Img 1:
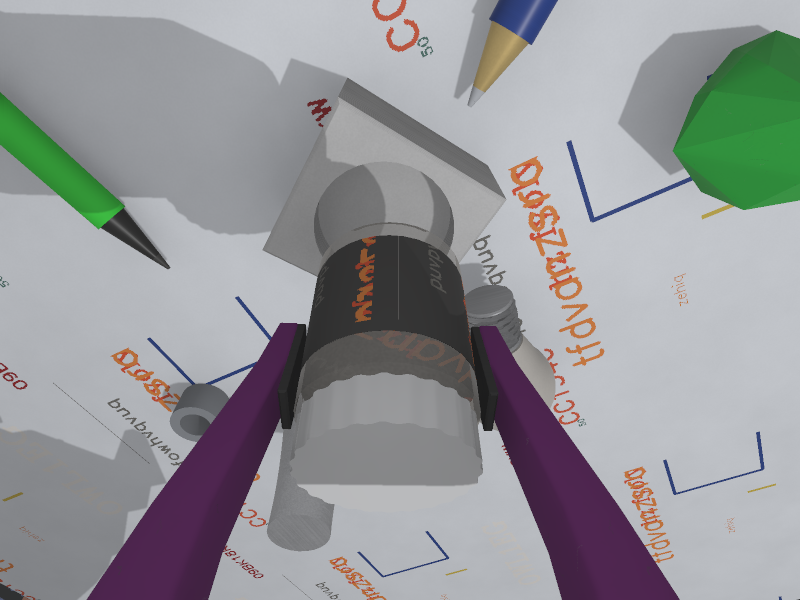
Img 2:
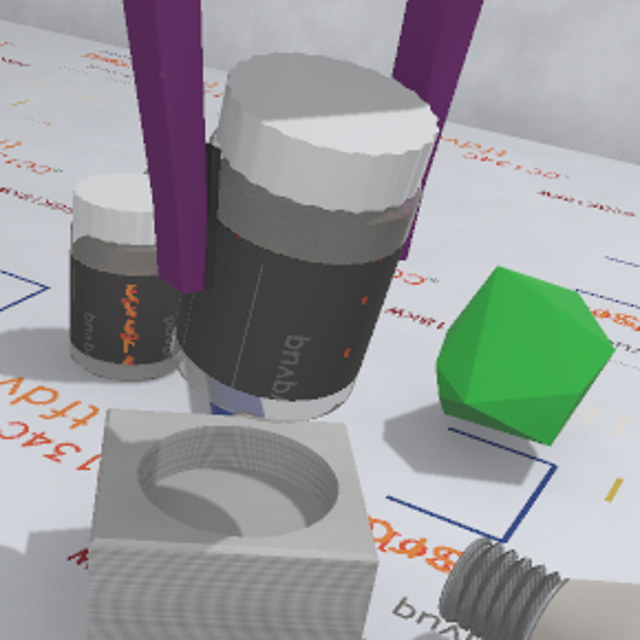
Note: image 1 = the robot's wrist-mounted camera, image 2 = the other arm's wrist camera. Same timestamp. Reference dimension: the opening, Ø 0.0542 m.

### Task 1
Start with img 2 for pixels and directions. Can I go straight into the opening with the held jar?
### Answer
Not yet. Swing the held jar's tail end 7° to the left and 10° away from the viewer, pivoting on its leading end. Then push it straight in.
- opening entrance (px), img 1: (384, 231)
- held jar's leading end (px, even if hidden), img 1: (389, 276)
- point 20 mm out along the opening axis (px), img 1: (383, 255)
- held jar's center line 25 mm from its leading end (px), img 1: (388, 333)
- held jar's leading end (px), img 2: (261, 366)
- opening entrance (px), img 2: (238, 477)
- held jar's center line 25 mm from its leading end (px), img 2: (284, 280)
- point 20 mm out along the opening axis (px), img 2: (246, 411)
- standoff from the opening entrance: 33.2 mm
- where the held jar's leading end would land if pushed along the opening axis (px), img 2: (247, 477)
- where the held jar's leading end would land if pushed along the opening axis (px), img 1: (390, 234)
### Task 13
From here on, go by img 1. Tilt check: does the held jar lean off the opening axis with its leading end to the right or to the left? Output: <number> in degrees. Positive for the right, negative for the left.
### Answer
0
